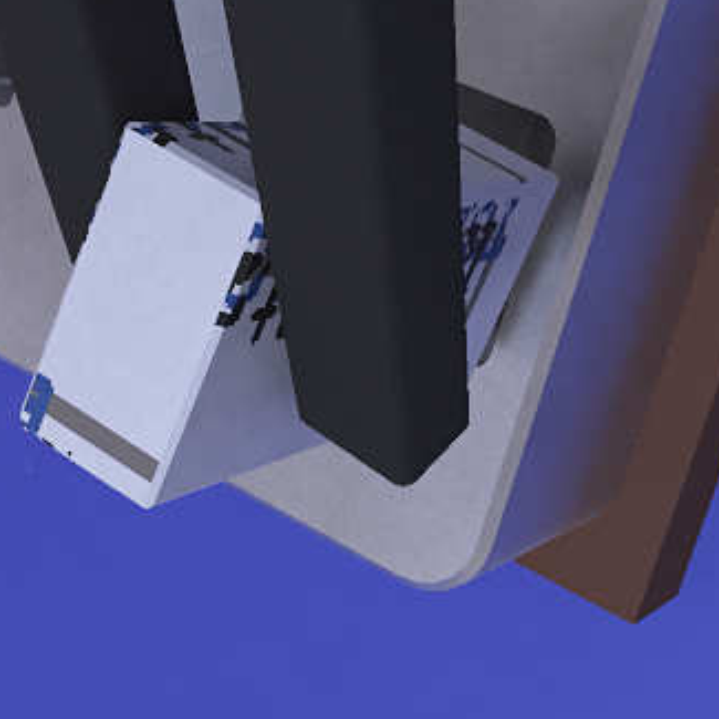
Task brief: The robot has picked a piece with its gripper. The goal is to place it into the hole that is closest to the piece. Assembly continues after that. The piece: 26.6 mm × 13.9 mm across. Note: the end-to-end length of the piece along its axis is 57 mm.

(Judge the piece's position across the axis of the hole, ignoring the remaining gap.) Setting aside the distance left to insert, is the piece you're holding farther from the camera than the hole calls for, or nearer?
Nearer
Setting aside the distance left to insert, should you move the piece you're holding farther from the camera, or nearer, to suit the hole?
Farther
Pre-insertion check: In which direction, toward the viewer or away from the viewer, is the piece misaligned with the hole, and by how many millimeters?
Toward the viewer, 6.7 mm
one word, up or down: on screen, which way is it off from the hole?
down
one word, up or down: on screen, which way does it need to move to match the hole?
up
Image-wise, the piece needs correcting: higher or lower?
Higher
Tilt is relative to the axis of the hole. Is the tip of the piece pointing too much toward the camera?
No
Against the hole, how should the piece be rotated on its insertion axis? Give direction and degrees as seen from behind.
Anticlockwise 6°
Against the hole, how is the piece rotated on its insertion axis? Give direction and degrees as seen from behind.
Clockwise 6°
